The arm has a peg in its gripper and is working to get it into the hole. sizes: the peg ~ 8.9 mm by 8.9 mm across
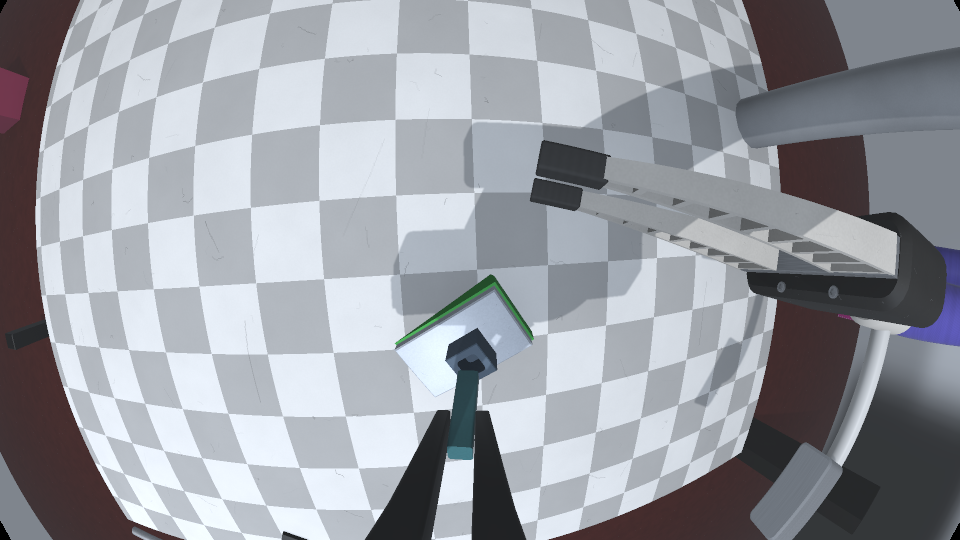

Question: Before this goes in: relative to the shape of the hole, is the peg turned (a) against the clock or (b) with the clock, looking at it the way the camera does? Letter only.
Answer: b
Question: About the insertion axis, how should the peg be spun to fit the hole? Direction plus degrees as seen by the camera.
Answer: CCW 34°
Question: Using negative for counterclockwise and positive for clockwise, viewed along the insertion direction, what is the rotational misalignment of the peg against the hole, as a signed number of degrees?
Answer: +34°
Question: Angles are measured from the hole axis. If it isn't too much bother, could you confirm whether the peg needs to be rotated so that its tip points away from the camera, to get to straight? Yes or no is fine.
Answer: Yes
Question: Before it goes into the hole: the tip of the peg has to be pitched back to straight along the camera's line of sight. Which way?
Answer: Away from the lens
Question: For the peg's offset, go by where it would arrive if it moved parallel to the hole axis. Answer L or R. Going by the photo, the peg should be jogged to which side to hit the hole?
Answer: R
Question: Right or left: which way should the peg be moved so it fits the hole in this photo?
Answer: right
